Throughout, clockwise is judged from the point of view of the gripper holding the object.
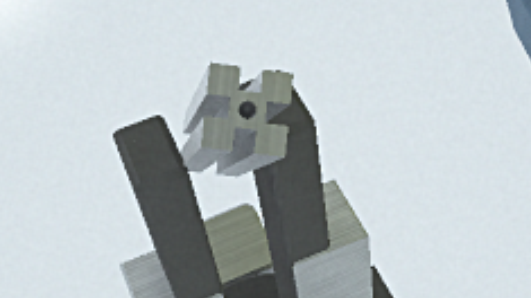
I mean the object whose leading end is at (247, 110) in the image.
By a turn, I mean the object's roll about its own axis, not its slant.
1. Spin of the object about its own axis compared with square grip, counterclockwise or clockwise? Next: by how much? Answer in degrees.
counterclockwise, 27.5°
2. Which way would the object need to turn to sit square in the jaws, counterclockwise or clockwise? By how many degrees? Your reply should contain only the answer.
clockwise, 27.5°
